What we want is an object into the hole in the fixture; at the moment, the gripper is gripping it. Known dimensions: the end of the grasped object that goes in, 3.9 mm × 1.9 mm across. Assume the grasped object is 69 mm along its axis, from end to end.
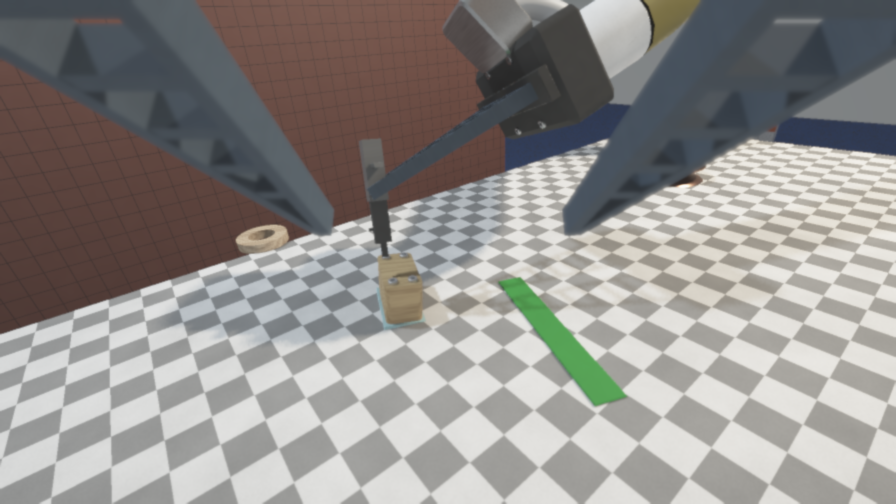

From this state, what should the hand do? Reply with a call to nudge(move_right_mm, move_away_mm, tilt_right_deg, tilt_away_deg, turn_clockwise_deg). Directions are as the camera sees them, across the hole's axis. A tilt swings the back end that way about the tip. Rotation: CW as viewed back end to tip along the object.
nudge(6.1, -3.9, 5, -16, 9)
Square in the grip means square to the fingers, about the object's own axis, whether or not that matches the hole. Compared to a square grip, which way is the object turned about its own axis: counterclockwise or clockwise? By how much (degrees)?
Hard to tell from this view: probably between 53° clockwise and 18° counterclockwise. I'd look again from closer, or from another side.
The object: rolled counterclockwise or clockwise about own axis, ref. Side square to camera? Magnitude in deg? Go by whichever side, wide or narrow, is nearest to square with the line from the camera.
Unclear from this view: somewhere between 9° clockwise and 63° counterclockwise. A closer look or another angle would help.
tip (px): [385, 256]
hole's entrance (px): [396, 276]
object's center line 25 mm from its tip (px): [380, 216]
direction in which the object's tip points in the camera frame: [0.10, 0.97, 0.20]
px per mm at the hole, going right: 1.6
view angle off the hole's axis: 60°
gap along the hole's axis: 12 mm
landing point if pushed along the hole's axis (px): [386, 273]
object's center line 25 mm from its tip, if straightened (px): [383, 218]
